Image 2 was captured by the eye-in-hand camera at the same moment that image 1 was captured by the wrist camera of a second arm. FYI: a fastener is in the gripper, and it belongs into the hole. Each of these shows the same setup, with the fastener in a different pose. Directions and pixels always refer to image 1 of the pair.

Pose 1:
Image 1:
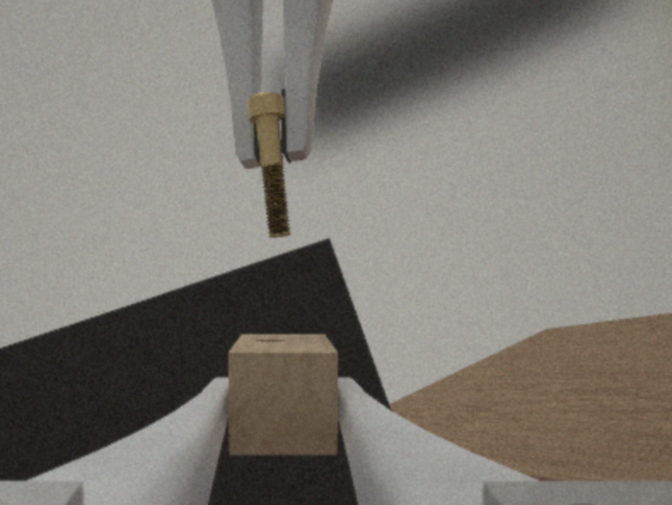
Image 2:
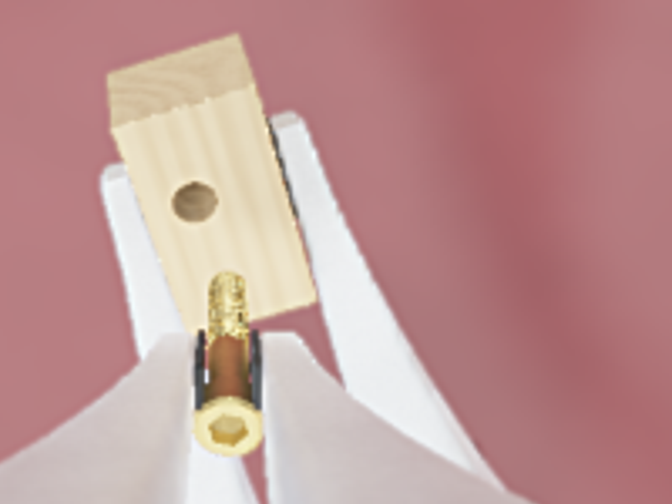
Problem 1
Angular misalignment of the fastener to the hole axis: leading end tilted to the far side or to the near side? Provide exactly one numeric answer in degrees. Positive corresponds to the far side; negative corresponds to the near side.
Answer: -3

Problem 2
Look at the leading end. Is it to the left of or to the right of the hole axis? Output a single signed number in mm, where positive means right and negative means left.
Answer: 2

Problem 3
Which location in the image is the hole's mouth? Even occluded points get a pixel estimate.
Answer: (270, 340)

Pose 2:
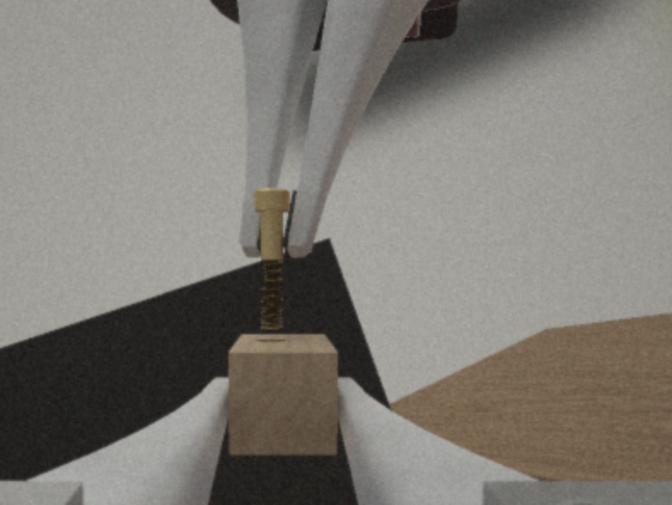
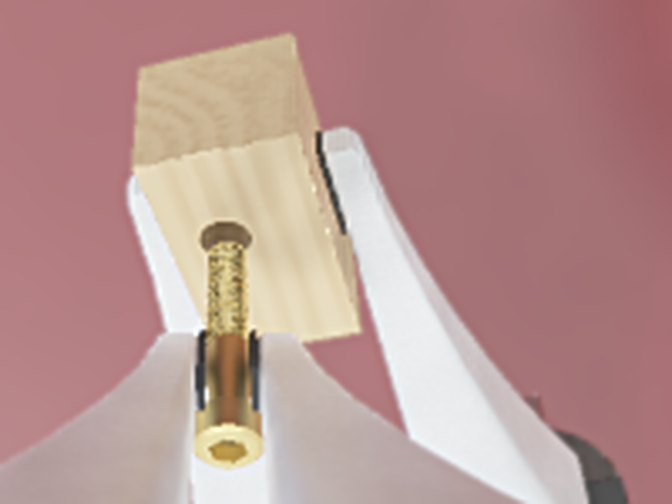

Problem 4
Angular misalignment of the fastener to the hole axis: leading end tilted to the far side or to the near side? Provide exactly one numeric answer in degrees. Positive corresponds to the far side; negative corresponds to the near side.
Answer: 0

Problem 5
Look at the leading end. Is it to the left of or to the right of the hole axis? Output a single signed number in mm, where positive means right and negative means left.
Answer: 0

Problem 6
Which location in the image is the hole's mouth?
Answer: (270, 340)

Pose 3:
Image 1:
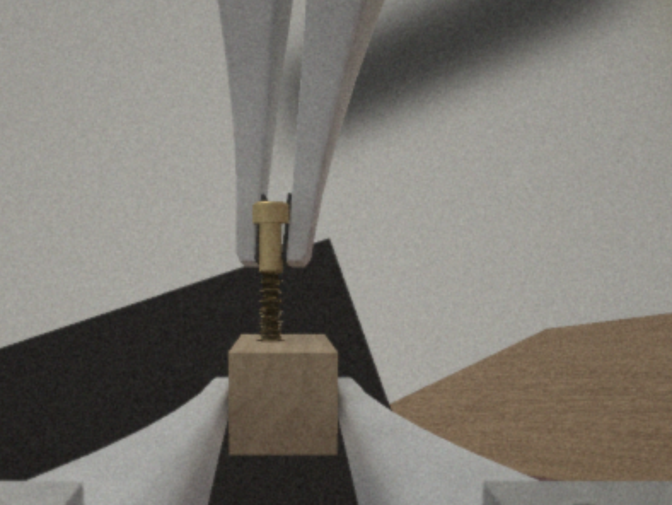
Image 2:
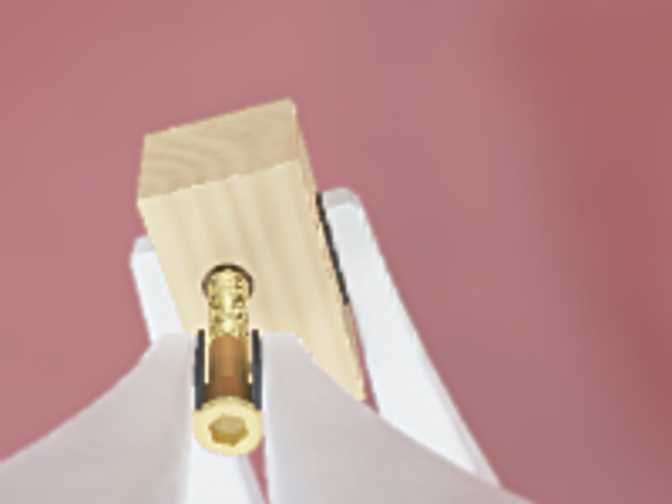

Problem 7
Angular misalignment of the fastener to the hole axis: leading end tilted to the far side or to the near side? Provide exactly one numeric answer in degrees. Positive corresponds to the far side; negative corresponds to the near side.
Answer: 0

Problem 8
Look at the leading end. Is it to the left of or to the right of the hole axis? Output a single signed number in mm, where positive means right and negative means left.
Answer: 0

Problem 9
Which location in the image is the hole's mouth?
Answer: (270, 340)

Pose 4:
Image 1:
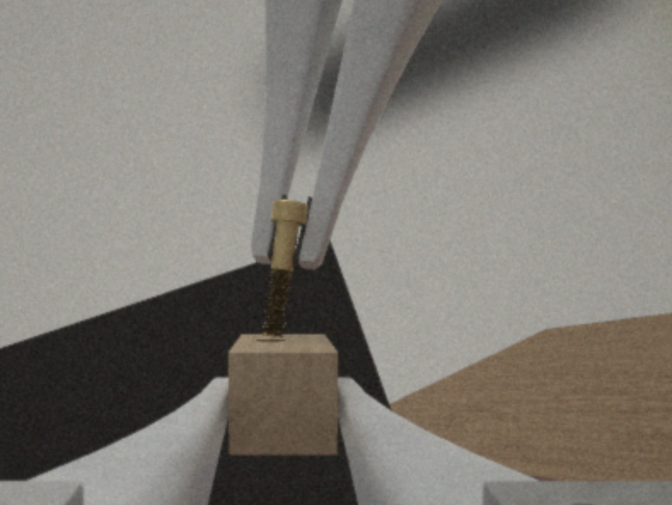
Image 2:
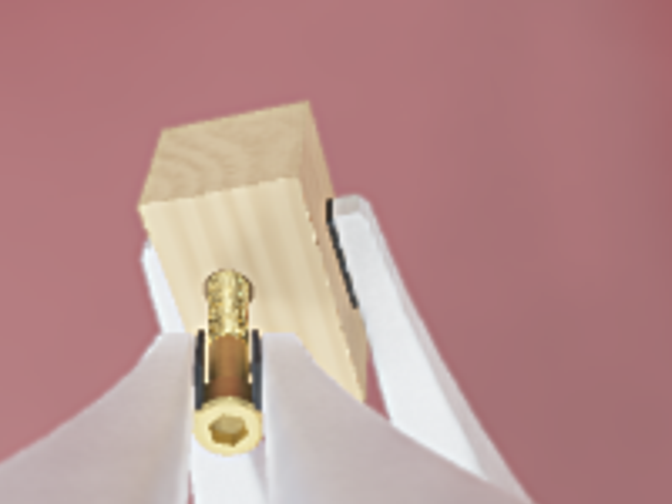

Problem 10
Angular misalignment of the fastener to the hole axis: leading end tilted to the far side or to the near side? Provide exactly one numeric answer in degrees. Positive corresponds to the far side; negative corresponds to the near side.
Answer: -3

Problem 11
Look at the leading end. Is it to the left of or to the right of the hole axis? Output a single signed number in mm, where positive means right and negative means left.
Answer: 0

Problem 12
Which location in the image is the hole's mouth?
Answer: (270, 340)

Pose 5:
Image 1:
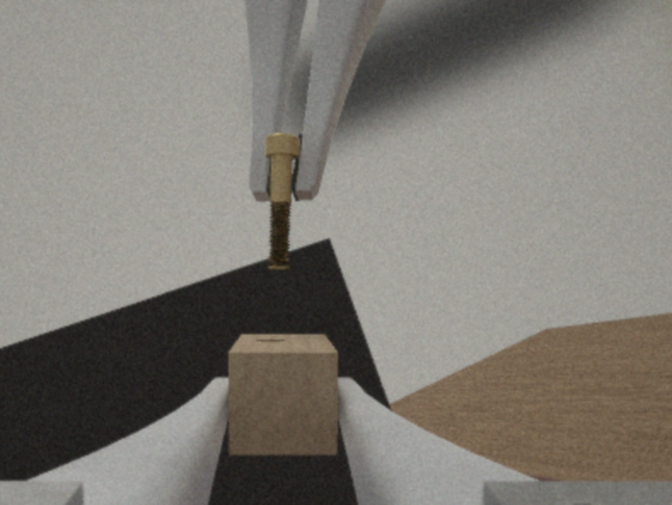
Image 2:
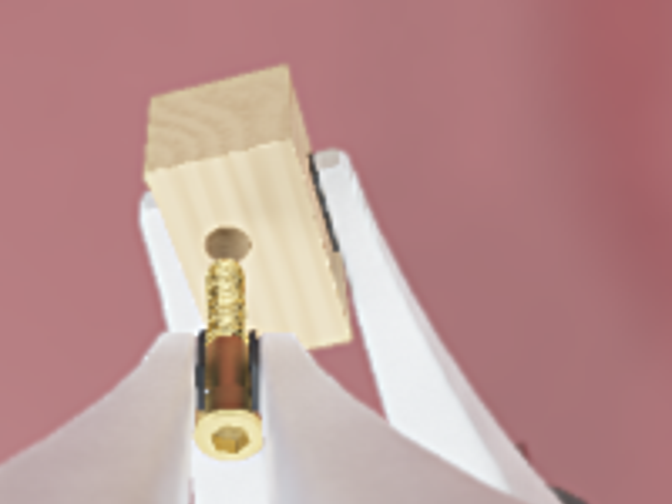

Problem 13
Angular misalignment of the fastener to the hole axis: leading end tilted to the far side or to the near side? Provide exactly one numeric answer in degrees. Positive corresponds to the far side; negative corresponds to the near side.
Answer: -2

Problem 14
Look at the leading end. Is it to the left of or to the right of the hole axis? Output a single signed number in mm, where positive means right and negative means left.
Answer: 2

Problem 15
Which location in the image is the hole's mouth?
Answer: (270, 340)

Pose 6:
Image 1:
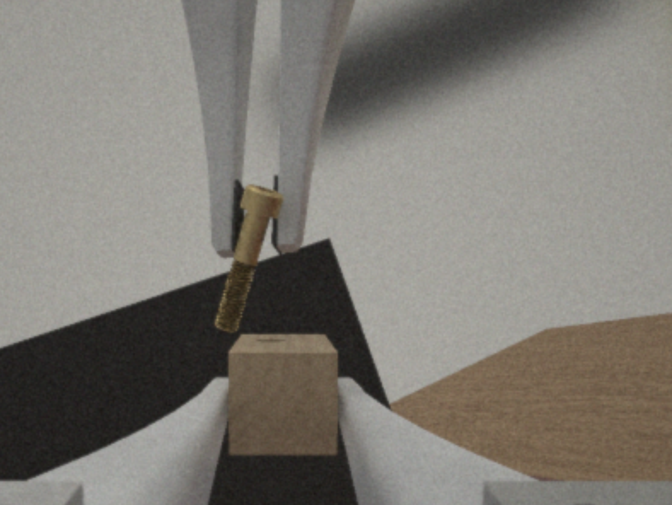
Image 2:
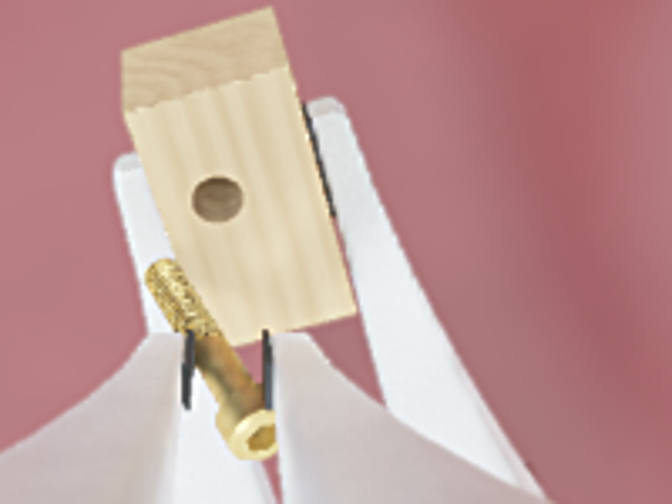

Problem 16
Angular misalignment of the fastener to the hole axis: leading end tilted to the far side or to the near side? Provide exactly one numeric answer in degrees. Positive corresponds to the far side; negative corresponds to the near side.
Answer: 15

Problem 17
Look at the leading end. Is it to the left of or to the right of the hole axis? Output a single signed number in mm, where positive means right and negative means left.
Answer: -9

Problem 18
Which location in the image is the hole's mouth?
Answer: (270, 340)
